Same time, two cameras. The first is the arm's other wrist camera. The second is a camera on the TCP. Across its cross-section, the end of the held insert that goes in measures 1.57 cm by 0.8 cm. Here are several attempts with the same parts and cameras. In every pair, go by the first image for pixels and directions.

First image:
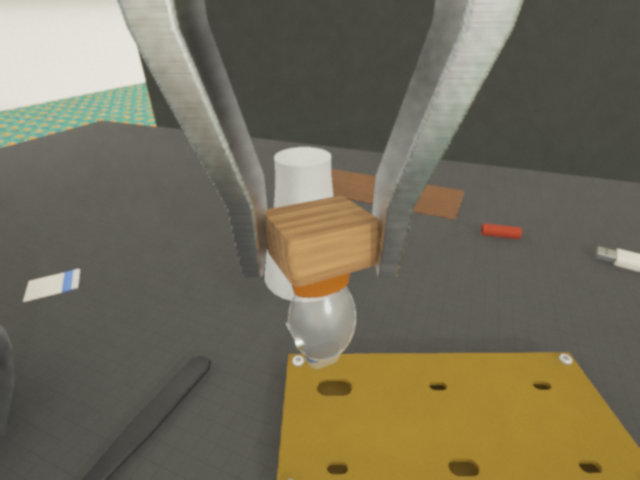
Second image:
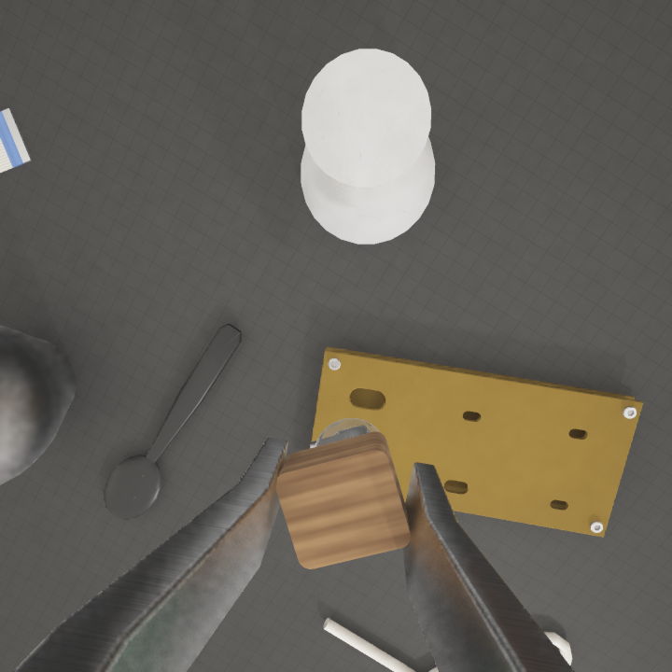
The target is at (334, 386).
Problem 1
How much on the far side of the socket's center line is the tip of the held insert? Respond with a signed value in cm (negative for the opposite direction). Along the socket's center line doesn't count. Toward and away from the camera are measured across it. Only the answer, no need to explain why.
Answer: -0.75

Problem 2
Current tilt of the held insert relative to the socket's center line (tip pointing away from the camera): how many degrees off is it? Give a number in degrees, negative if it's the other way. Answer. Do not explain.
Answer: -5

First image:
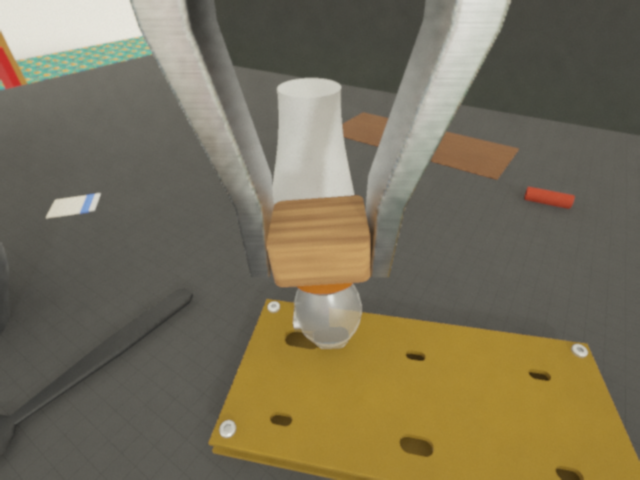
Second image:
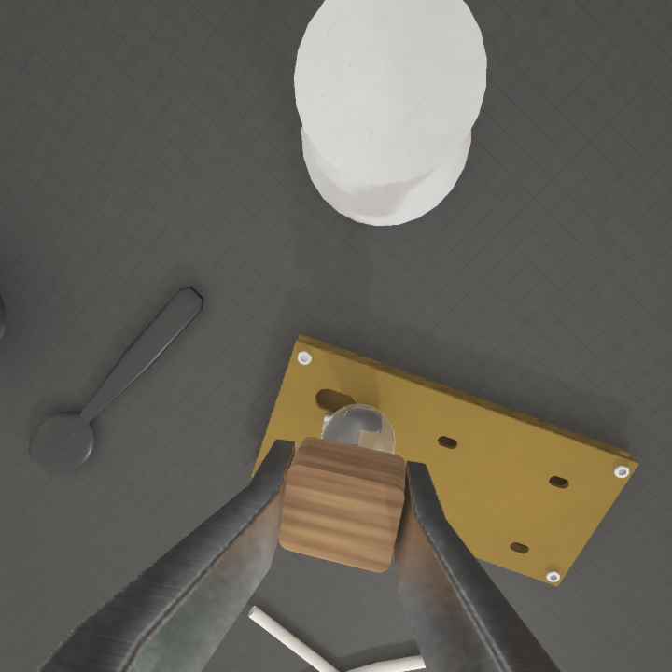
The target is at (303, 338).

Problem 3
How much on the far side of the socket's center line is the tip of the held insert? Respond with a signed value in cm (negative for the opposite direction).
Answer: -0.33

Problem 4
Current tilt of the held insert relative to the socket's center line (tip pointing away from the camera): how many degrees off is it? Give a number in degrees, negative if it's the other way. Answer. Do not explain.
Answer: -1

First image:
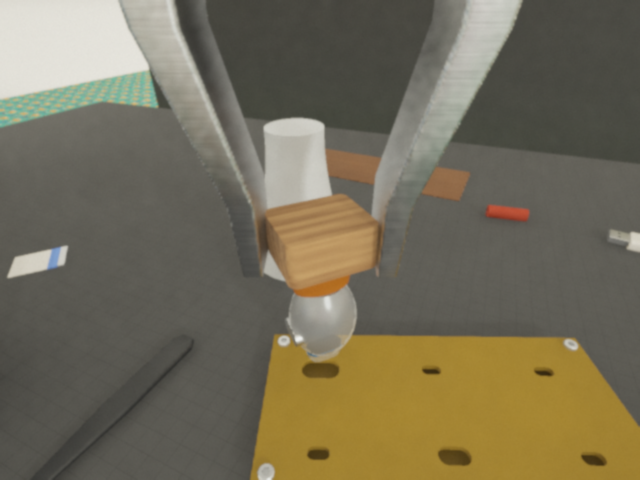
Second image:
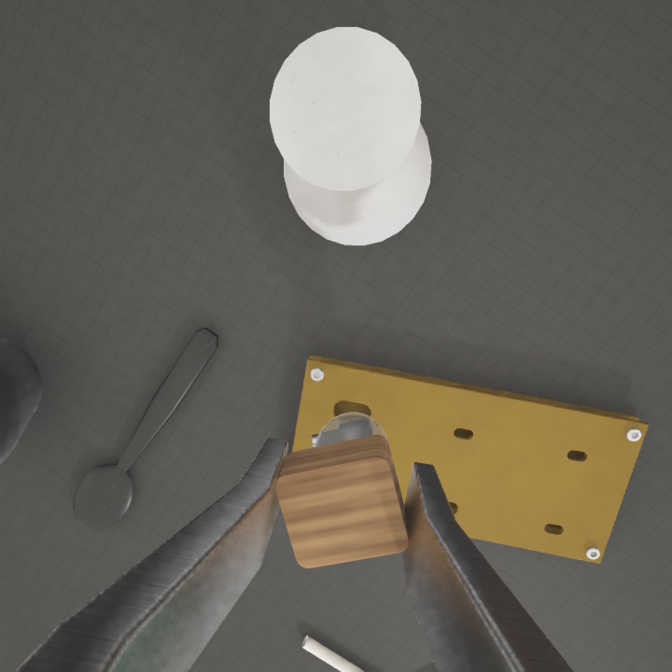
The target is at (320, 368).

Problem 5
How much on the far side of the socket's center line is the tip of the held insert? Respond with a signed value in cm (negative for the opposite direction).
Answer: -0.12

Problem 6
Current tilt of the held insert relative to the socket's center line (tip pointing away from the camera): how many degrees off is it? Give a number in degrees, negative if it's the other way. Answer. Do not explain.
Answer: -2
